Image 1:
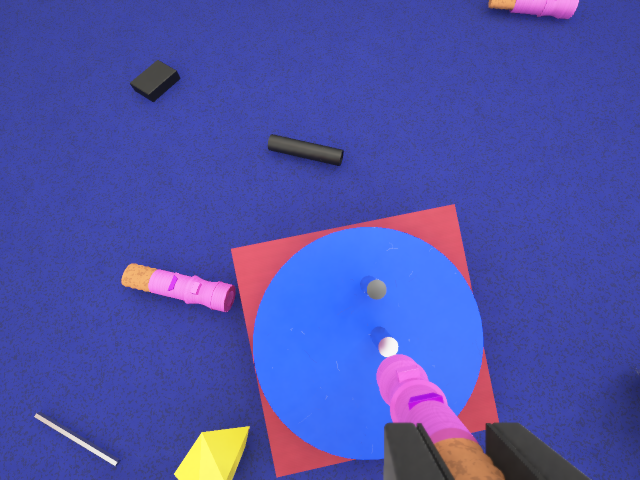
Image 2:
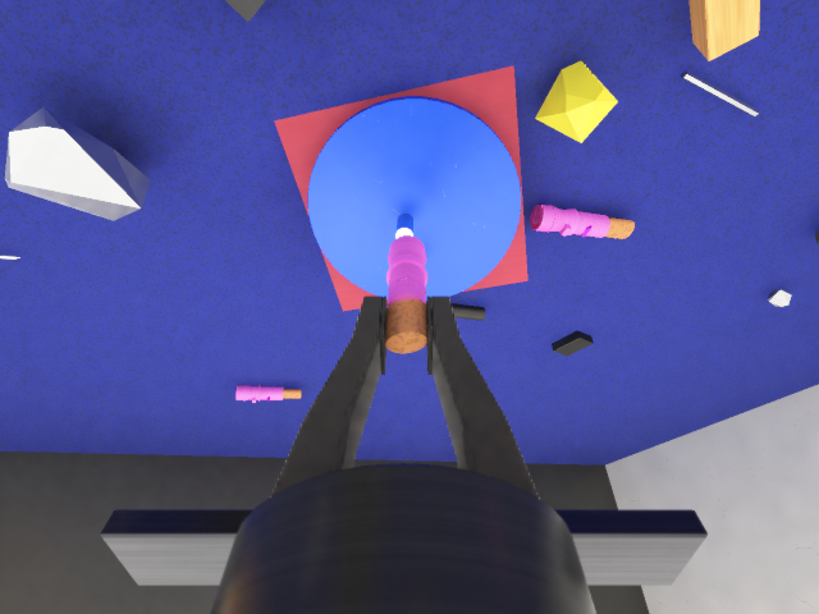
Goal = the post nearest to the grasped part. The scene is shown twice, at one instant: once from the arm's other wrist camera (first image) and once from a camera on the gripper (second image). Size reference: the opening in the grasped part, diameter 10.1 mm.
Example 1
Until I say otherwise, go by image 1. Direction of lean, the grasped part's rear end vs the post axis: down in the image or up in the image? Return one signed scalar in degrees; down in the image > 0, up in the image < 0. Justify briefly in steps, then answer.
Leading end at (398, 376)
50 mm back along its center line: (449, 457)
If it were straight, that would be at (453, 455)
The difference has a component of 1.3 px down in the image
At about 4.13 px/mm, that's 1.3 / 4.13 = 0.3 mm
Its rear end leans asin(0.3 / 50) = 0° that way
Answer: 0

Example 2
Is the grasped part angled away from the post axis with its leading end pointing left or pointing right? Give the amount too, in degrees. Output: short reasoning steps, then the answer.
Leading end at (398, 376)
50 mm back along its center line: (449, 457)
If it were straight, that would be at (453, 455)
The difference has a component of 3.9 px left
At about 4.03 px/mm, that's 3.9 / 4.03 = 1.0 mm
Its rear end leans asin(1.0 / 50) = 1° that way, so its leading end points right
Answer: Right, 1°

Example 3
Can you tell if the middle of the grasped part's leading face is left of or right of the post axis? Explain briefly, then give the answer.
Leading end at (398, 376), post at (388, 347)
Gap along the axis ≈ 25.2 mm
Pushed straight on, it lands at (383, 355)
Its miss has a component of 4.6 px left
Scale that way ≈ 2.12 px/mm
Offset = 4.6 / 2.12 = 2.2 mm
Answer: Left

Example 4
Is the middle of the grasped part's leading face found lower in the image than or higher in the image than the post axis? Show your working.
Leading end at (398, 376), post at (388, 347)
Gap along the axis ≈ 25.2 mm
Pushed straight on, it lands at (383, 355)
Its miss has a component of 8.0 px down in the image
Scale that way ≈ 2.15 px/mm
Offset = 8.0 / 2.15 = 3.7 mm
Answer: Lower

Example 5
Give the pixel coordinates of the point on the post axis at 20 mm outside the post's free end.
(400, 362)

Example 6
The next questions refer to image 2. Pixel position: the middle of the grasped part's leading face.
(407, 251)

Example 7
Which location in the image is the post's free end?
(404, 235)

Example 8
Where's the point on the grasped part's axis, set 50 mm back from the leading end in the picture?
(406, 308)

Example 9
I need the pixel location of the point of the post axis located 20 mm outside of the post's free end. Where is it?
(403, 253)

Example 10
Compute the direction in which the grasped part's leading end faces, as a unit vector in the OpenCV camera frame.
[0.00, -0.56, 0.83]

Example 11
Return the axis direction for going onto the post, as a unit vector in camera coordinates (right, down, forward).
[0.02, -0.57, 0.82]

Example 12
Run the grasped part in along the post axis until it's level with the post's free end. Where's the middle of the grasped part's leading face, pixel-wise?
(408, 229)

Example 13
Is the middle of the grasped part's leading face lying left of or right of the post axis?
Right

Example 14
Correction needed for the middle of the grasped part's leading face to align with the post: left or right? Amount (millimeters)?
Left, 1.9 mm
